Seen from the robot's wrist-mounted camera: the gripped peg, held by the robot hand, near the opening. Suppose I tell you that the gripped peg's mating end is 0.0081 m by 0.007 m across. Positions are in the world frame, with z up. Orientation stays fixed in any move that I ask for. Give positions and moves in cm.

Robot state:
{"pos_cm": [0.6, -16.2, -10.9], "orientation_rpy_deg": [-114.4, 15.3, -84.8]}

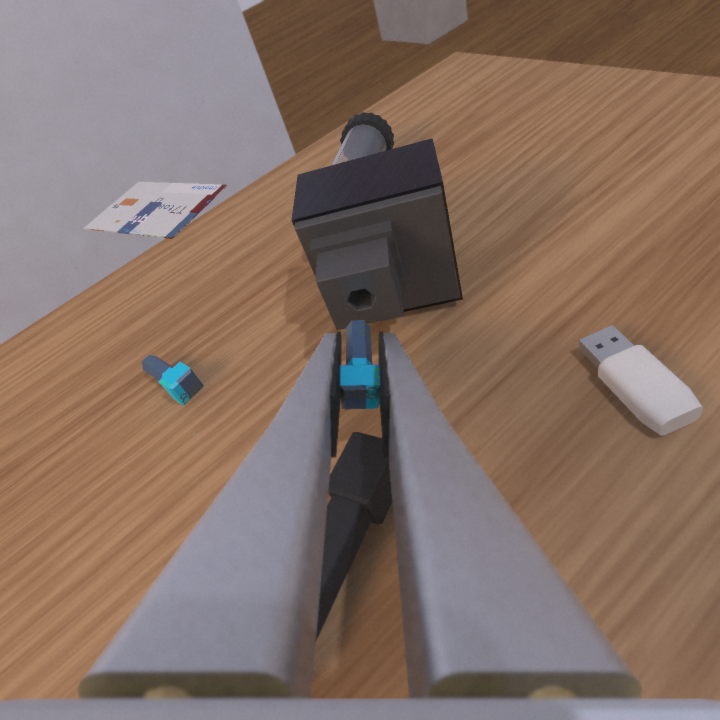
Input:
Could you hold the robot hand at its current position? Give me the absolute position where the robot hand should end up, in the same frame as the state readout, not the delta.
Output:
[0.6, -16.2, -10.9]
